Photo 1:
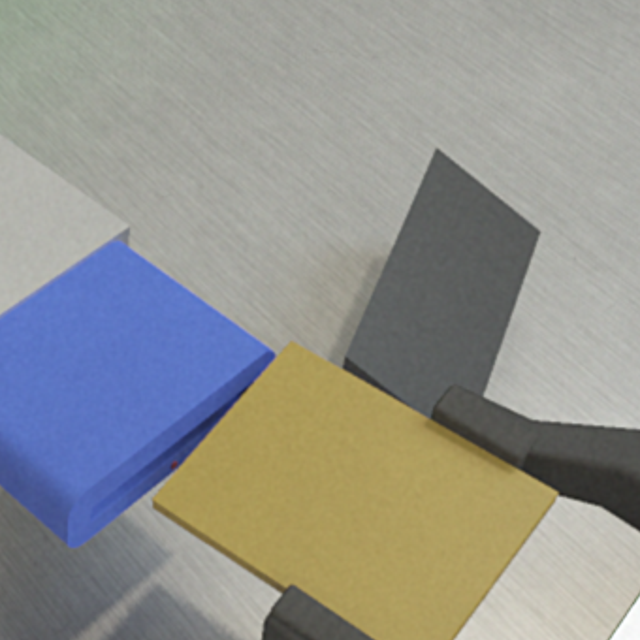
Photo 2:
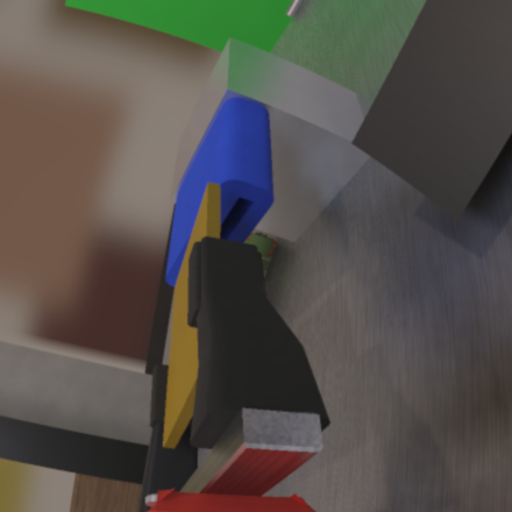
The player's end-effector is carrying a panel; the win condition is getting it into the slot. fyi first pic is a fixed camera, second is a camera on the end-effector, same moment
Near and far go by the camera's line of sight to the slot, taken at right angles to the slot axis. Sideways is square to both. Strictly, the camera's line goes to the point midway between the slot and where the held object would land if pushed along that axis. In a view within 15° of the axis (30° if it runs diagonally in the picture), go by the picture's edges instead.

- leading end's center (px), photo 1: [223, 421]
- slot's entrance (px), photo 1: [174, 449]
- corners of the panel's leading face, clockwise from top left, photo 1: [290, 339], [290, 349], [151, 507], [151, 498]
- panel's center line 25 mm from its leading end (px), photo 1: [326, 485]
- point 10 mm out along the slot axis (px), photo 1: [210, 477]
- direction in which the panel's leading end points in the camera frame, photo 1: [-0.75, -0.48, 0.46]
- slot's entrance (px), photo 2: [216, 244]
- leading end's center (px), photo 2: [195, 240]
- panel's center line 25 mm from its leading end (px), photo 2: [191, 300]
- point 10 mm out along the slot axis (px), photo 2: [214, 267]
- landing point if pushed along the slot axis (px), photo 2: [196, 225]
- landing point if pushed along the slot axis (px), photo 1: [199, 403]
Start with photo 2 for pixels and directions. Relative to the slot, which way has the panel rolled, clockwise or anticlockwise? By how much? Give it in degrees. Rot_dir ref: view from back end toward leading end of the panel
7.7 degrees anticlockwise
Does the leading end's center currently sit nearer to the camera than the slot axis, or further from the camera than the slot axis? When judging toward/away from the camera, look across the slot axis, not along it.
nearer
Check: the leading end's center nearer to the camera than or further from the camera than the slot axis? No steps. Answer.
nearer
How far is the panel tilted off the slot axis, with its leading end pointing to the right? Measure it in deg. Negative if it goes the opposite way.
-1.9
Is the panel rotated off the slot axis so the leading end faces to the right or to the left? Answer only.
left
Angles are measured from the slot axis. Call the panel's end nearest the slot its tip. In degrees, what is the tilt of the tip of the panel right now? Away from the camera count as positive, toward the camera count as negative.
+6.3°
